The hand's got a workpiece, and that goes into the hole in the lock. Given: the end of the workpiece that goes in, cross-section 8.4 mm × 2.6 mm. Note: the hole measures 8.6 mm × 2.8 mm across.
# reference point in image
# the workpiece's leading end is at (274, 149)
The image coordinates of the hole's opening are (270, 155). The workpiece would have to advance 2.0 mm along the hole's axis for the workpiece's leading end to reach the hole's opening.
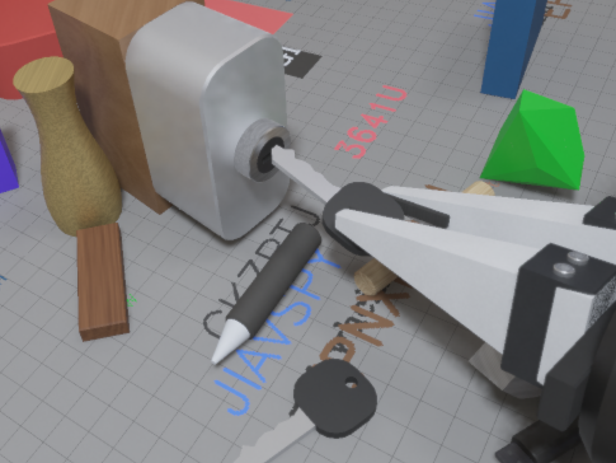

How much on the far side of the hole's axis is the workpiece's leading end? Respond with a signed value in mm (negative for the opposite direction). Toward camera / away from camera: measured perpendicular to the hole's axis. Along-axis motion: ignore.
-3
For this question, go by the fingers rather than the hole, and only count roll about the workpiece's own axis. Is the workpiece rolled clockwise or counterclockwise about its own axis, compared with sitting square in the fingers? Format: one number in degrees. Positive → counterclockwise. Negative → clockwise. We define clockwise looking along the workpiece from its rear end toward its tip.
23
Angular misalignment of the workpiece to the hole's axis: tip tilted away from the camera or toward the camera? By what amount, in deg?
11° toward
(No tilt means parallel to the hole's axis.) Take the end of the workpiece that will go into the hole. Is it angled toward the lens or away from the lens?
Toward the lens
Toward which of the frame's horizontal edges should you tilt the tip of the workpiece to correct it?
Toward the bottom edge
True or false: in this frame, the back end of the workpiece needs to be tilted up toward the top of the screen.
True
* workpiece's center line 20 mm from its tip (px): (318, 183)
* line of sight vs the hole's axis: 58°
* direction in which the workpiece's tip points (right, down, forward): [-0.68, -0.59, 0.43]
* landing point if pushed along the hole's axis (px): (269, 147)
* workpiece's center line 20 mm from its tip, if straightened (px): (319, 173)
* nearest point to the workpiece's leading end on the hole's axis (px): (274, 157)
